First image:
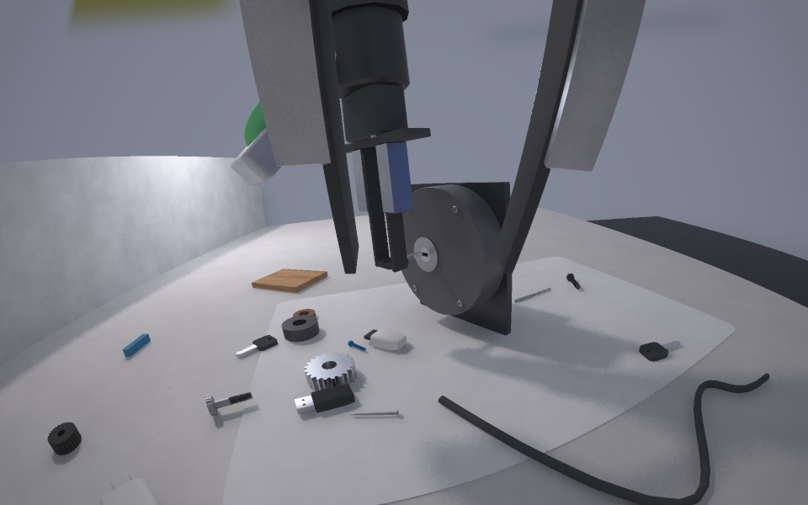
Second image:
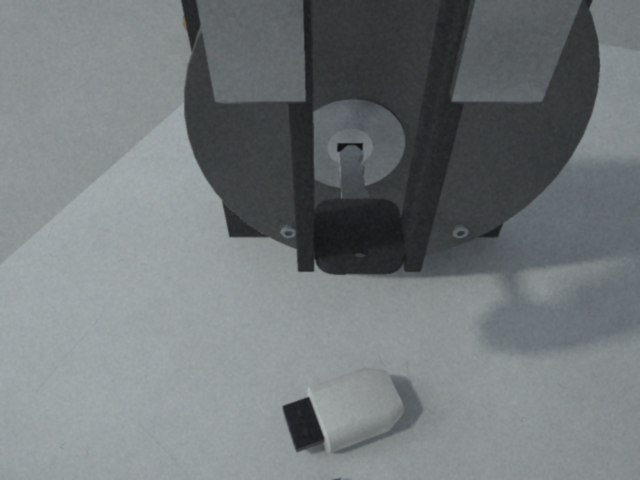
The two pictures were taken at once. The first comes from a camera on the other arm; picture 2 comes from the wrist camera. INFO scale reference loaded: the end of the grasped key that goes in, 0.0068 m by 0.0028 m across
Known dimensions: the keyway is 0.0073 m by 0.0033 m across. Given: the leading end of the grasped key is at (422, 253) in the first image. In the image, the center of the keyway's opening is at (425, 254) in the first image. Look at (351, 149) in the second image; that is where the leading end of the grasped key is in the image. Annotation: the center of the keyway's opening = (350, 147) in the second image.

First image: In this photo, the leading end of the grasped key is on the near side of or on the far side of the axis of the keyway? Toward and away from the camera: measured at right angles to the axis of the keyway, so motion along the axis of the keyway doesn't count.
Near side
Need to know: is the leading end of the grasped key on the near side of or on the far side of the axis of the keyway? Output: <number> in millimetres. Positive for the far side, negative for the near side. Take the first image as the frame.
-1
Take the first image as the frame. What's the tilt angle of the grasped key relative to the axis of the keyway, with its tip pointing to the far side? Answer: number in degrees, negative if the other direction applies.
0
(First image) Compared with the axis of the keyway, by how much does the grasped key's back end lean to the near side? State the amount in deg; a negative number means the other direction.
0
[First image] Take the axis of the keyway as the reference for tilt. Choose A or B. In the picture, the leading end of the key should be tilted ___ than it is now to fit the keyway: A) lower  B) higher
A
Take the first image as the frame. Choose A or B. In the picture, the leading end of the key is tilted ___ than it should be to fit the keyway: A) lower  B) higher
B
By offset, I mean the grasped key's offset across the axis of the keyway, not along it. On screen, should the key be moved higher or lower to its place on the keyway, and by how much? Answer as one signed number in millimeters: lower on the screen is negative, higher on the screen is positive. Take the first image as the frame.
-2 mm
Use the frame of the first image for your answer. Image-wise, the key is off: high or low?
High
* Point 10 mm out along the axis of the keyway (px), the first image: (416, 257)
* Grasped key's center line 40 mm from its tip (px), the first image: (384, 265)
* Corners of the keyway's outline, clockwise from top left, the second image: (337, 142), (363, 142), (362, 152), (337, 152)
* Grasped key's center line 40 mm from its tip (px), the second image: (360, 264)
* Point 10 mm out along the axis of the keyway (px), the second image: (351, 170)
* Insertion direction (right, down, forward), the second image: [0.00, -0.74, 0.67]
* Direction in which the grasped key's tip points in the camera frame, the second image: [-0.01, -0.76, 0.65]
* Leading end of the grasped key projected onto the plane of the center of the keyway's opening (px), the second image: (350, 141)
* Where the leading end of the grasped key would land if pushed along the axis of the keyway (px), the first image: (425, 252)
